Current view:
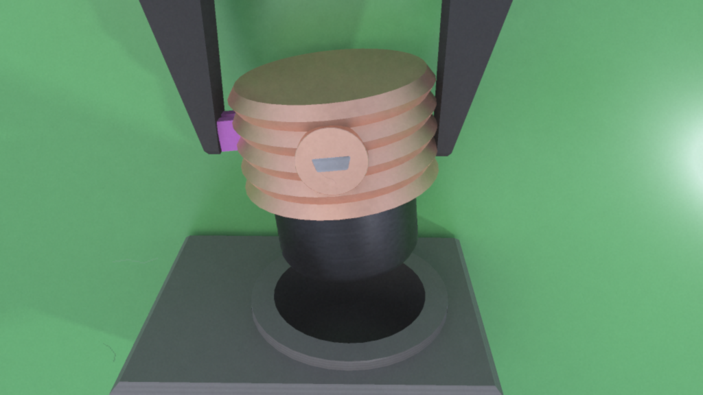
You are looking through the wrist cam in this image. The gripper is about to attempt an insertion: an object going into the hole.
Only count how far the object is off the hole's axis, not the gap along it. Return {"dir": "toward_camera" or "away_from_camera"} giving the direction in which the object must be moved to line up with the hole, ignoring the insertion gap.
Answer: {"dir": "toward_camera"}

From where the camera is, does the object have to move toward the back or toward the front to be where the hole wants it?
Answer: front

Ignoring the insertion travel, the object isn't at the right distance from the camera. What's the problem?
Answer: It's too far from the camera.

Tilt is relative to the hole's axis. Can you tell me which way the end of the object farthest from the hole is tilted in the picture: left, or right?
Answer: Left
